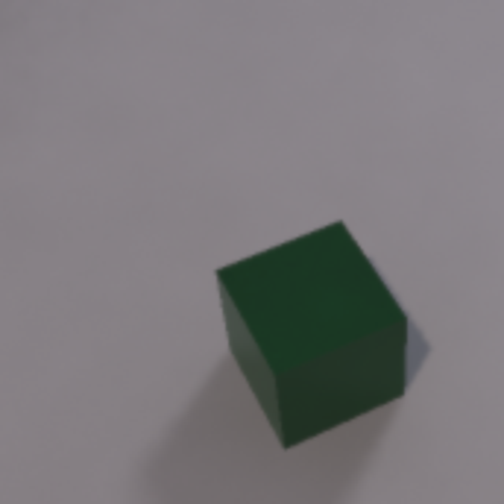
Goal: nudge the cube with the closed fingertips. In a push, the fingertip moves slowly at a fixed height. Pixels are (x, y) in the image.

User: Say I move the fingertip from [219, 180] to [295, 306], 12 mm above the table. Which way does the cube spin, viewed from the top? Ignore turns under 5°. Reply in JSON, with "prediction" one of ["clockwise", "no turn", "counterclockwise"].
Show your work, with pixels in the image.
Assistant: In the image, it goes mostly down.
The center of mass is at [312, 334].
The push's line passes through the center of mass.
Pushing down, through the center of mass, slides it with almost no turn.
Answer: {"prediction": "no turn"}
